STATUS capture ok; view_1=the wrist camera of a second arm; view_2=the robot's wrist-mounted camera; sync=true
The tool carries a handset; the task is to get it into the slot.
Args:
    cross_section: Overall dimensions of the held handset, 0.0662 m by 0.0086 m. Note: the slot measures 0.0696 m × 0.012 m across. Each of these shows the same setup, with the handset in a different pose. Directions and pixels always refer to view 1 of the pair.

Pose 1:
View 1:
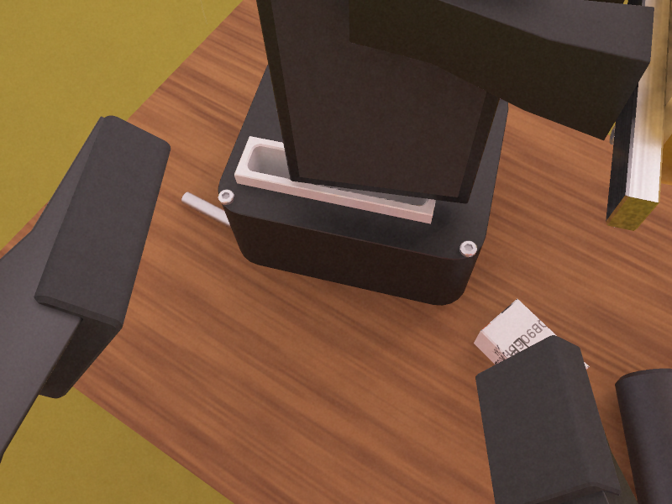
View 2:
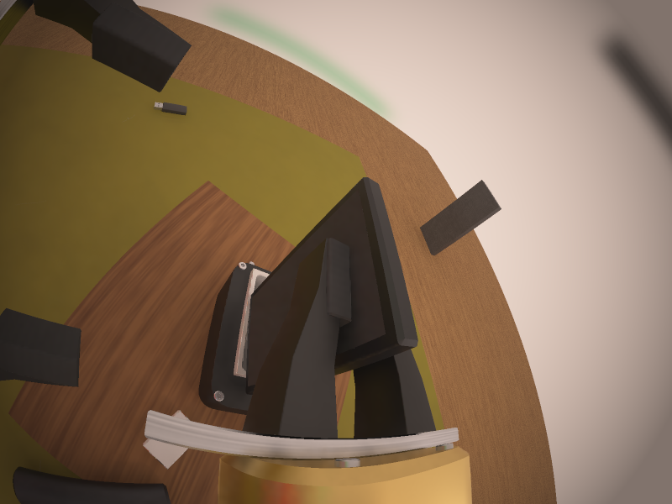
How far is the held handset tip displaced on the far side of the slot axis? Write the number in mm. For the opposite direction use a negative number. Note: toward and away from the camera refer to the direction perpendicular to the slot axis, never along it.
-5
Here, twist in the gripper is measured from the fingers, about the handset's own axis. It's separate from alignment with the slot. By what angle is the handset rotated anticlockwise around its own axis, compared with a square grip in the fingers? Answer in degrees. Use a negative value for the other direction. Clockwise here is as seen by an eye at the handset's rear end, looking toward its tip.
6

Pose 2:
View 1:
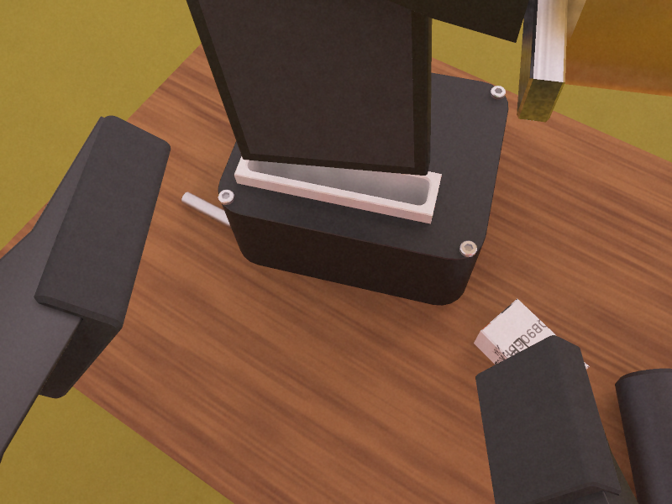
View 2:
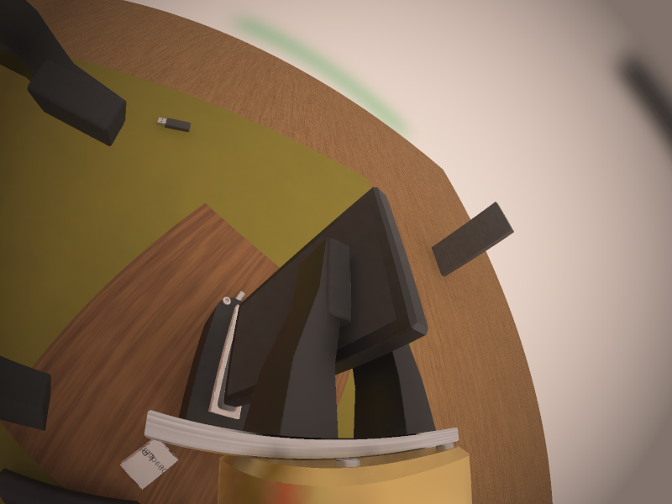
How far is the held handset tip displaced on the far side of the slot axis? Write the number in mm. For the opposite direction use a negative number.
-5
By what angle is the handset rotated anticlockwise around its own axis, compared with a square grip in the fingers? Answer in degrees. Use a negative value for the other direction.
-1

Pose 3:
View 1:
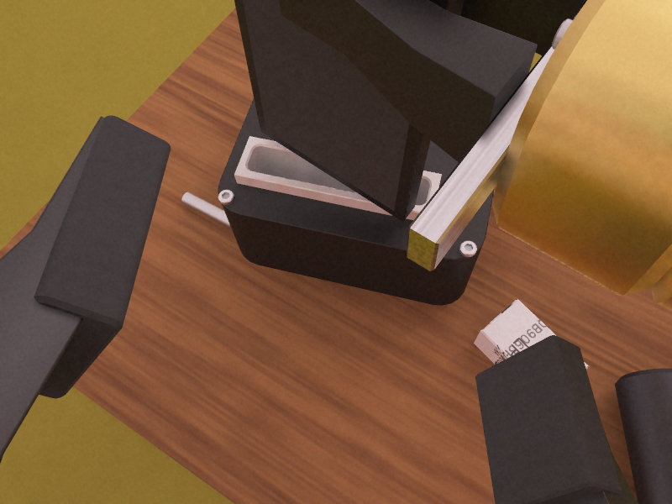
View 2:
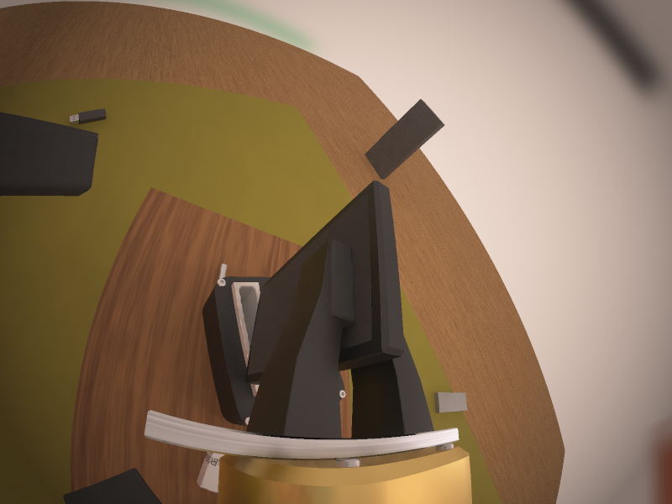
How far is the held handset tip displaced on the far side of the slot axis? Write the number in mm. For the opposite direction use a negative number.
0
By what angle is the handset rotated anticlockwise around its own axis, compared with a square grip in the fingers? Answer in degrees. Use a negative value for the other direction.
0
